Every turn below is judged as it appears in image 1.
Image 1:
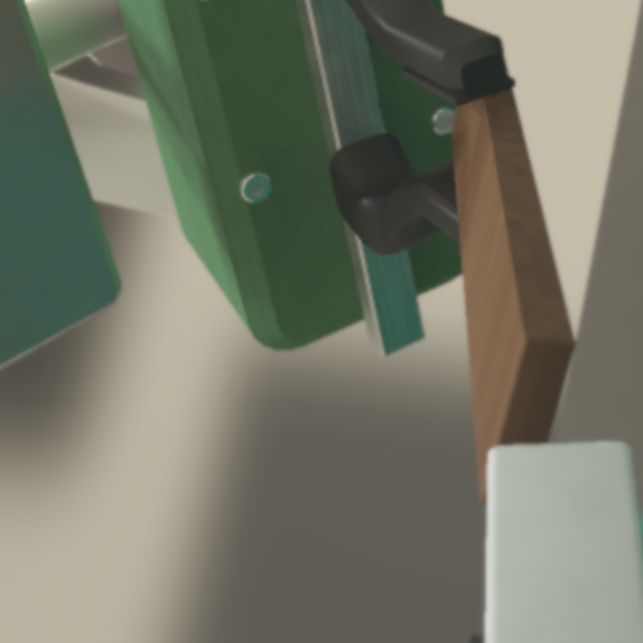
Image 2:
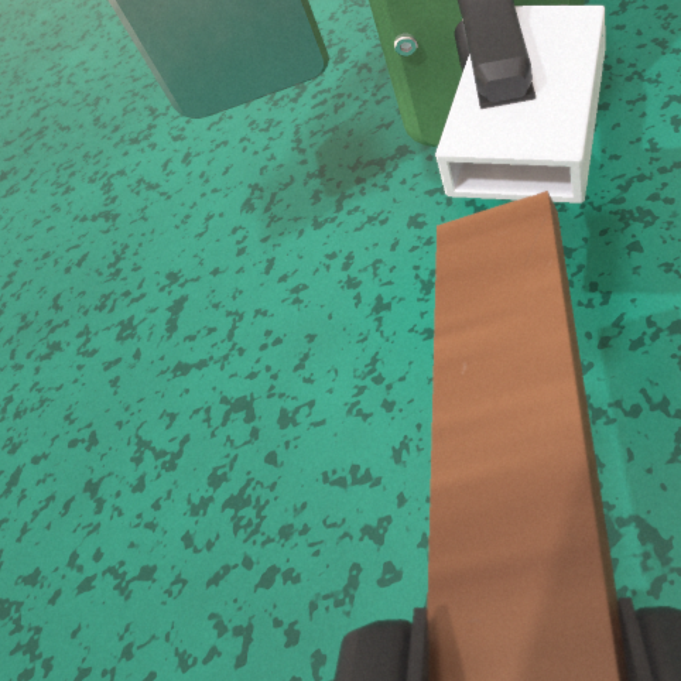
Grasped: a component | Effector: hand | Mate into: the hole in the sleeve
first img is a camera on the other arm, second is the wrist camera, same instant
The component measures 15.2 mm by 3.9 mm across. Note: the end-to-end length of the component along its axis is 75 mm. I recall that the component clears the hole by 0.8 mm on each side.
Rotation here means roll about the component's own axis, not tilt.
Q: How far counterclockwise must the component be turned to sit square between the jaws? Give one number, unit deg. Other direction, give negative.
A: 21
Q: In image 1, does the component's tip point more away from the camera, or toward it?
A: Toward
